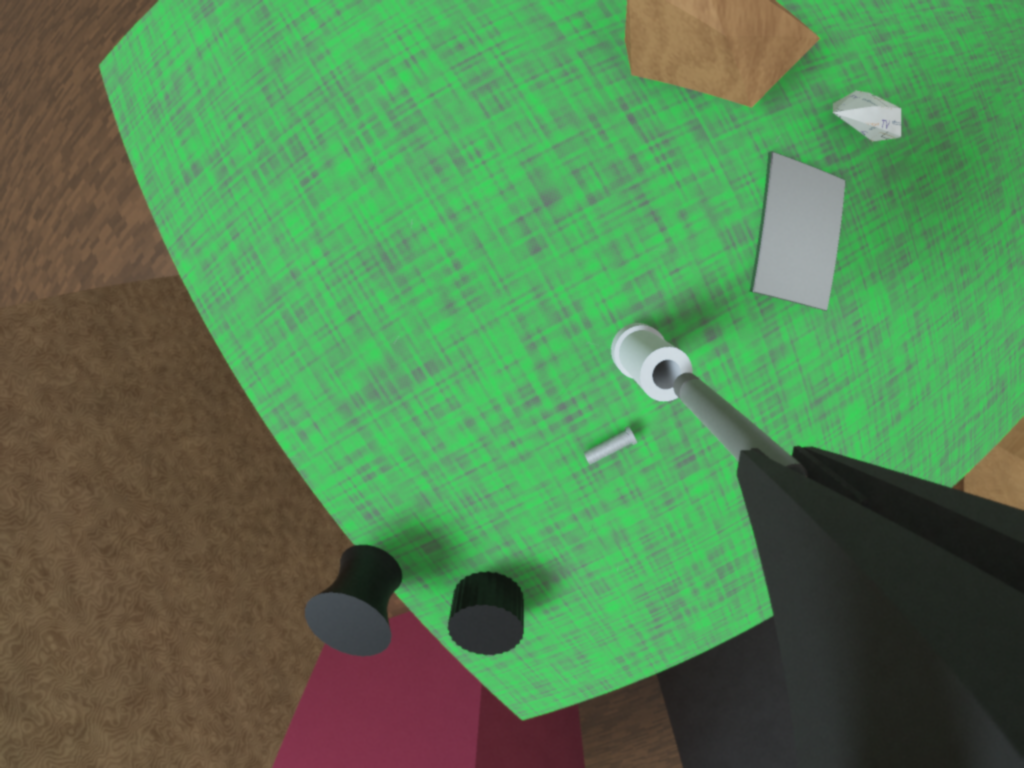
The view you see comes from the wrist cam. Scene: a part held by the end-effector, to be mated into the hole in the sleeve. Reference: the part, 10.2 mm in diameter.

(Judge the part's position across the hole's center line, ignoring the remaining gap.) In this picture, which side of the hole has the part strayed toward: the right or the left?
It has strayed toward the right.
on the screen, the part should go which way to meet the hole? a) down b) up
b
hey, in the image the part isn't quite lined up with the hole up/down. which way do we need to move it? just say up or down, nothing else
up
